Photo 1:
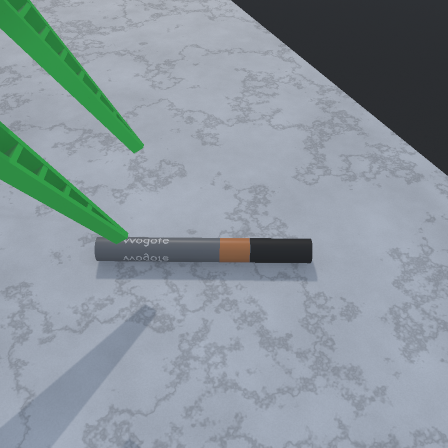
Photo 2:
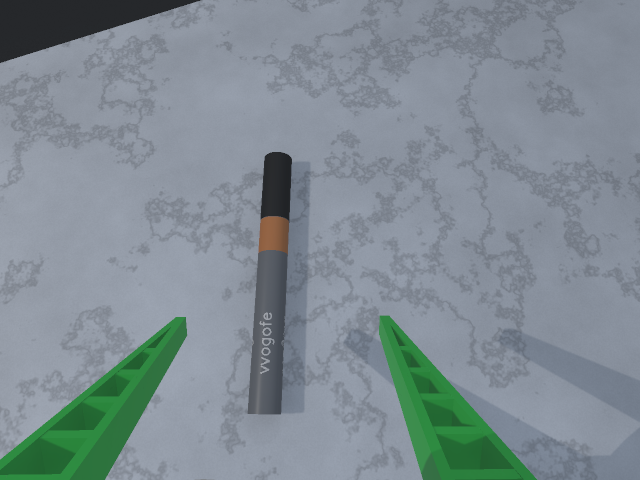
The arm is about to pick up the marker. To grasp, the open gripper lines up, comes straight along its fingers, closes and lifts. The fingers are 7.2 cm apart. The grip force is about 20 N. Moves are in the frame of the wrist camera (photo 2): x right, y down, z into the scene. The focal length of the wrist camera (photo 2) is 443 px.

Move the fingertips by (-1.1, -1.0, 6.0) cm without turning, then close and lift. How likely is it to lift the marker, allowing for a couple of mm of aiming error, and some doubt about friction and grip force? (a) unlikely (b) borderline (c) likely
a
